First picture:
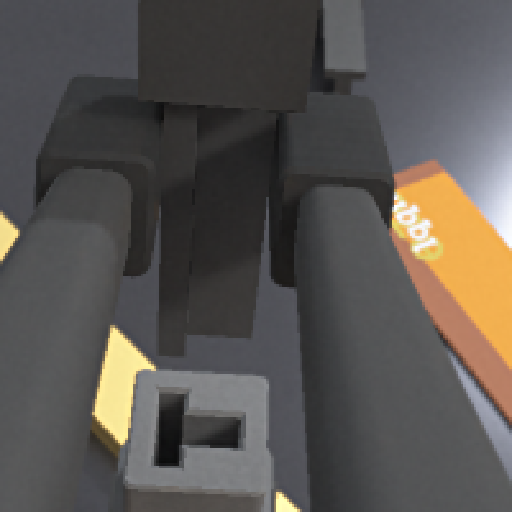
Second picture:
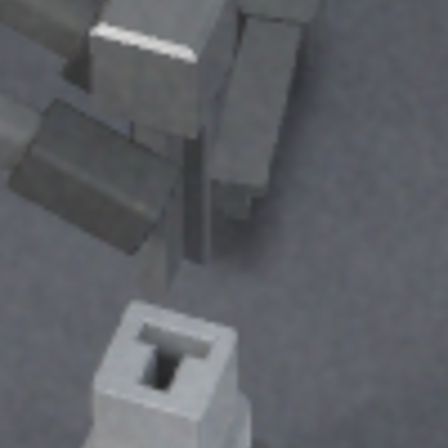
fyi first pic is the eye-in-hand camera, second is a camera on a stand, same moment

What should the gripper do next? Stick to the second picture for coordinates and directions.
It's lined up and straight, so push it straight in.
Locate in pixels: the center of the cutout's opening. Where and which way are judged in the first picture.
(198, 428)
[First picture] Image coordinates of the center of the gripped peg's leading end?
(206, 320)
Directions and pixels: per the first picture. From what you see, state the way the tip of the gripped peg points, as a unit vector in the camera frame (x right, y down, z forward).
[-0.09, 0.72, 0.69]
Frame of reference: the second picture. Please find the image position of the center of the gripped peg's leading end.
(163, 266)
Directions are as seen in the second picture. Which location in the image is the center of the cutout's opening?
(165, 357)
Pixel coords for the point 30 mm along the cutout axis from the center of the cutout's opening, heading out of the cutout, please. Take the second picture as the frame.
(163, 227)
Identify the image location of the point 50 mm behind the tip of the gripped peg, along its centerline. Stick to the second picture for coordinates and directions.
(162, 25)
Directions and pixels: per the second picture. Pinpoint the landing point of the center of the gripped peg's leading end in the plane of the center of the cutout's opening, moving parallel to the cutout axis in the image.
(164, 358)
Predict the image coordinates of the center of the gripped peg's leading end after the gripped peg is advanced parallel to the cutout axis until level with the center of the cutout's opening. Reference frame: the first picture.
(199, 428)
